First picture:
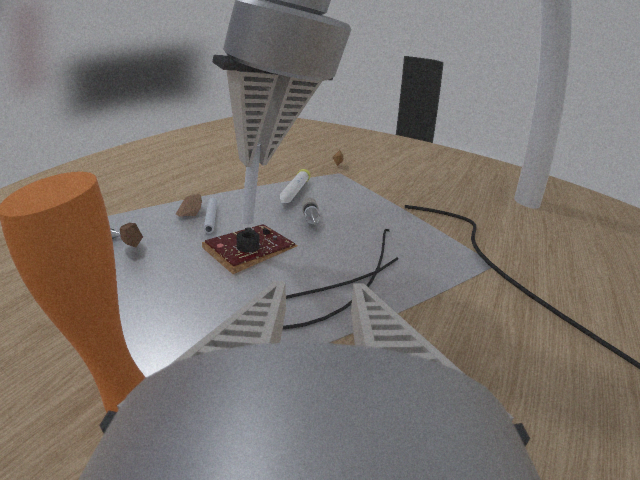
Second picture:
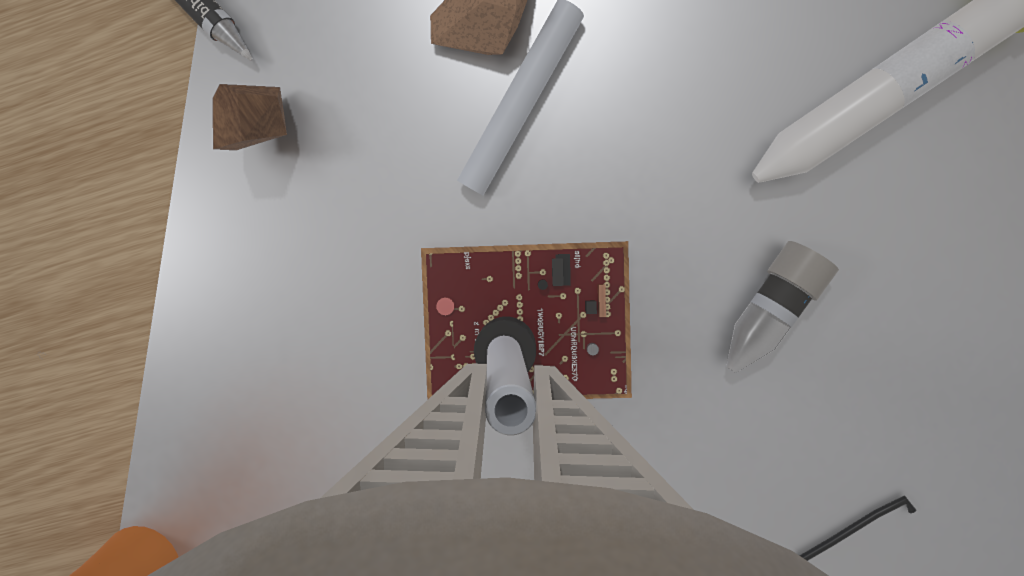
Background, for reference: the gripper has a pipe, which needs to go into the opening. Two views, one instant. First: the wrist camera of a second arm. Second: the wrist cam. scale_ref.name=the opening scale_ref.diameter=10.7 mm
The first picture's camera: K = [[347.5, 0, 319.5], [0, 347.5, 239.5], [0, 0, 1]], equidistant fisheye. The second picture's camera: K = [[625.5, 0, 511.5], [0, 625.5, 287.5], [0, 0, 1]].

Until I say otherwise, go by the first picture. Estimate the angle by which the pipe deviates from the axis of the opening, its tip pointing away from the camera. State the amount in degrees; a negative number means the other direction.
-2
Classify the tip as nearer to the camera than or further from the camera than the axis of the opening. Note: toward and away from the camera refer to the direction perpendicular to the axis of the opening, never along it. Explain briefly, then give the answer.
Tip at (247, 221), opening at (248, 235)
Gap along the axis ≈ 12.2 mm
Pushed straight in, it lands at (247, 234)
Its miss has a component of 0.8 px further from the camera
Scale that way ≈ 0.5 px/mm
Offset = 0.8 / 0.5 = 1.6 mm
So: further
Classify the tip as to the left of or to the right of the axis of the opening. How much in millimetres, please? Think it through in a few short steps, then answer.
Tip at (247, 221), opening at (248, 235)
Gap along the axis ≈ 12.2 mm
Pushed straight in, it lands at (247, 234)
Its miss has a component of 0.8 px to the left
Scale that way ≈ 1.12 px/mm
Offset = 0.8 / 1.12 = 0.7 mm
So: left, 0.7 mm
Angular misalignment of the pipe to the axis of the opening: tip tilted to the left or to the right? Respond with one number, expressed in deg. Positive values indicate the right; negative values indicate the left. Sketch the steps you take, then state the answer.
Tip at (247, 221)
50 mm back along its center line: (252, 166)
If it were straight, that would be at (249, 166)
The difference has a component of 3.3 px to the right
At about 1.21 px/mm, that's 3.3 / 1.21 = 2.7 mm
Its rear end leans asin(2.7 / 50) = 3° that way, so its tip points to the left
So: -3
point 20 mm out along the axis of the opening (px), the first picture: (248, 214)
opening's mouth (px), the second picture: (504, 351)
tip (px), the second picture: (504, 352)
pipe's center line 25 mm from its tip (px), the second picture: (506, 368)
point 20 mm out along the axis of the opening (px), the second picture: (502, 362)
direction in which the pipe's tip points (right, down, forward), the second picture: [-0.03, -0.07, 1.00]
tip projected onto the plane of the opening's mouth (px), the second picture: (505, 346)
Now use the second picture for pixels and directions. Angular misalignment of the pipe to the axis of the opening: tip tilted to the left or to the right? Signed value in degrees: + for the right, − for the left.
-4
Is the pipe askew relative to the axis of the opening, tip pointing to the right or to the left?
left
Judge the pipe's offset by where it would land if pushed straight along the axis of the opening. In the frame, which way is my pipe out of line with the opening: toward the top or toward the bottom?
top
